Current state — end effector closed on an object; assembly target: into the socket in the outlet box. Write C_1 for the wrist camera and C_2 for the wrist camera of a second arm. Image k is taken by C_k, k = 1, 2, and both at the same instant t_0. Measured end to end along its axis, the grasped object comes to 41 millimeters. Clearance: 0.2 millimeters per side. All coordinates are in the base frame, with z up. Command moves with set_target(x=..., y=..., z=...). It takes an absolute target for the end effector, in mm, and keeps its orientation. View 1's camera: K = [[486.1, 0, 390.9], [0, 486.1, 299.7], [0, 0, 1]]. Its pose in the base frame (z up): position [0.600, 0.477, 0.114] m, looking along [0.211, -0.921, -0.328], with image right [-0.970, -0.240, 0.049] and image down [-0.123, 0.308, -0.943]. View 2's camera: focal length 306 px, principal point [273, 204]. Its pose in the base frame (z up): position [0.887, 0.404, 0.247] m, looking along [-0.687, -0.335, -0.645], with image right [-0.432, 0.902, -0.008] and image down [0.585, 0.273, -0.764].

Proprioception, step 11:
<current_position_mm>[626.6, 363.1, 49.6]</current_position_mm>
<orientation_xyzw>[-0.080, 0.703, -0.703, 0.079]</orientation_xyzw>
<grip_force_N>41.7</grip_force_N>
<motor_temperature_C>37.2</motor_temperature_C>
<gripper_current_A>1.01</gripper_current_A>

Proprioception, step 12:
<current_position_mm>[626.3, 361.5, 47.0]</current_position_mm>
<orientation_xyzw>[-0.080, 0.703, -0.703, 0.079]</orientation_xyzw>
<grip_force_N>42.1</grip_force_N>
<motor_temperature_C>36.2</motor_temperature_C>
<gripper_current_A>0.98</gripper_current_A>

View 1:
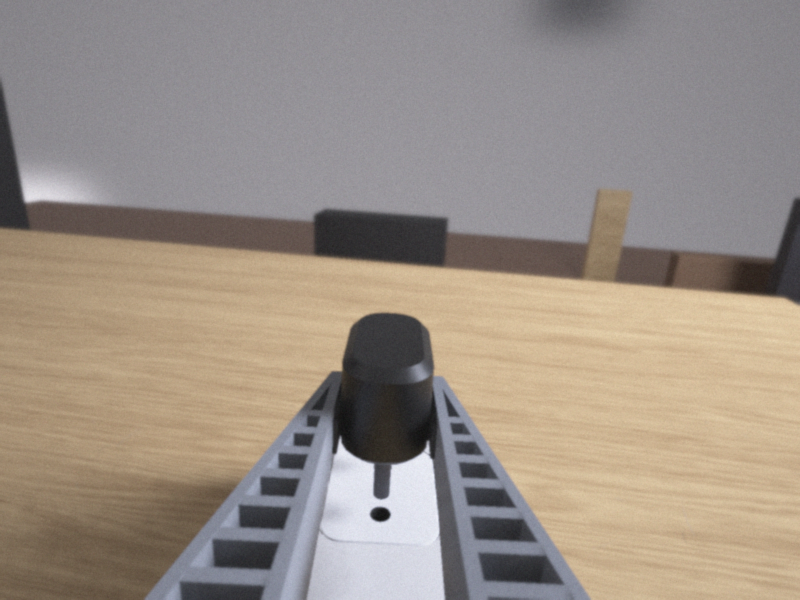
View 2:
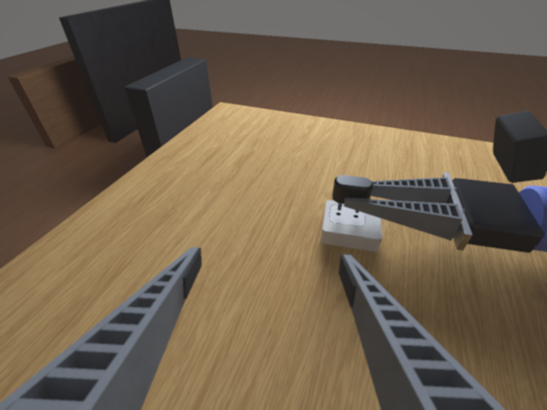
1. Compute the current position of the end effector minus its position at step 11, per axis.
[-0.3, -1.6, -2.6]
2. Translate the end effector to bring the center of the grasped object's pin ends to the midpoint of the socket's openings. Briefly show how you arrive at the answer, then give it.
Now at [626.3, 361.5, 47.0]
Move by [0.0, 0.0, -6.2]
x: 626.3 + 0.0 = 626.3
y: 361.5 + 0.0 = 361.5
z: 47.0 - 6.2 = 40.8
Answer: set_target(x=626.3, y=361.5, z=40.8)
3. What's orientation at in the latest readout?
[-0.080, 0.703, -0.703, 0.079]
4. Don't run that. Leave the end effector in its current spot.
set_target(x=626.3, y=361.5, z=47.0)
